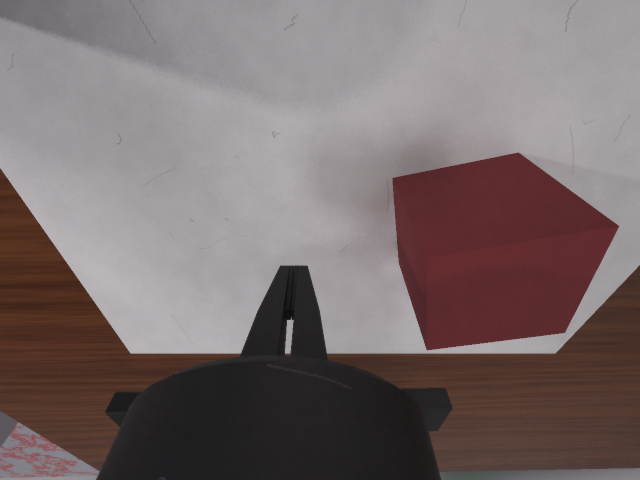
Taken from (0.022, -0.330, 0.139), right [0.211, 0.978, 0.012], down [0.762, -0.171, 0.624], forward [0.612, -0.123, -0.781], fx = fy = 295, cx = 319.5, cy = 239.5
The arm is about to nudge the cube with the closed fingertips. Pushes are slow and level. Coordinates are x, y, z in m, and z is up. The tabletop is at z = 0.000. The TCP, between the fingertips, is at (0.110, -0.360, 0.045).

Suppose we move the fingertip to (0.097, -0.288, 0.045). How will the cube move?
It slides, and turns clockwise by about 30° (seen from above).
